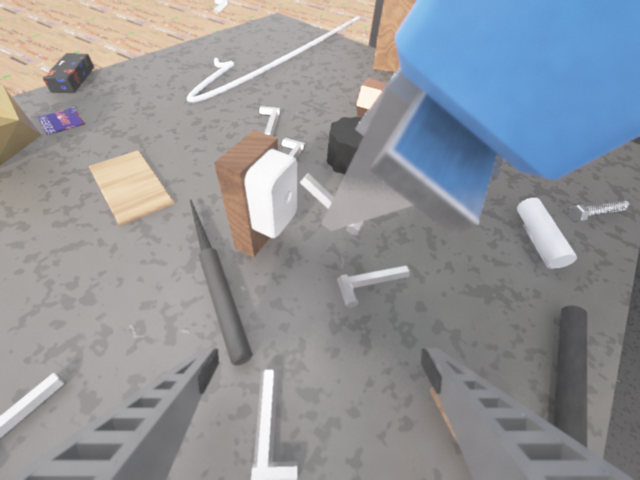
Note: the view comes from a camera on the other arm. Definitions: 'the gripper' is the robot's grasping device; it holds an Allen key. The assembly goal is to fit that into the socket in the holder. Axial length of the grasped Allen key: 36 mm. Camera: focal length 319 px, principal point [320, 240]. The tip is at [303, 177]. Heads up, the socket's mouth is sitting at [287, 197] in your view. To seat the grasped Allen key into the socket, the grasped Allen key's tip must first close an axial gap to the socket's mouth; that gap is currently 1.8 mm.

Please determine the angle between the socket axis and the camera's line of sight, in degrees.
68°
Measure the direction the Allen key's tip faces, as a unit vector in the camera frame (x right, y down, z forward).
[-0.73, -0.66, -0.19]
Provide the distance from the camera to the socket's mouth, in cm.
14.3 cm
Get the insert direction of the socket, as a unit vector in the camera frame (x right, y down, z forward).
[-0.89, -0.39, 0.24]
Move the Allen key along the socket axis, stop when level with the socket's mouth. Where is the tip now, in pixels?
[300, 176]
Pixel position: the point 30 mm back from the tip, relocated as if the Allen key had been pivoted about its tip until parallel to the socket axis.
[364, 202]
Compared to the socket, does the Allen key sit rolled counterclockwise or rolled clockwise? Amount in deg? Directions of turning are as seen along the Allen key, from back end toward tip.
Unclear from this view: somewhere between 26° clockwise and 8° counterclockwise. I'd look again from closer, or from another side.
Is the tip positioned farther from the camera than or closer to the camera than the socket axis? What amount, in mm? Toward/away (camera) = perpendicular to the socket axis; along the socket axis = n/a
Farther, 5 mm
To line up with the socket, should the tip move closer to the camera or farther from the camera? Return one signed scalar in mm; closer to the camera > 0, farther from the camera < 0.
5
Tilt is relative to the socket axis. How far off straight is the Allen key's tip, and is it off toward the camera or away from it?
23°, toward the camera
